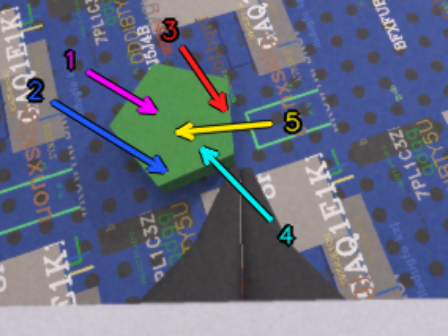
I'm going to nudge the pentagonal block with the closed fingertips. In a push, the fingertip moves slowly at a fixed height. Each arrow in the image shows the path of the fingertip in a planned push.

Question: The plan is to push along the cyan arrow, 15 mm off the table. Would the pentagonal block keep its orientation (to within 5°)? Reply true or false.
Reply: true
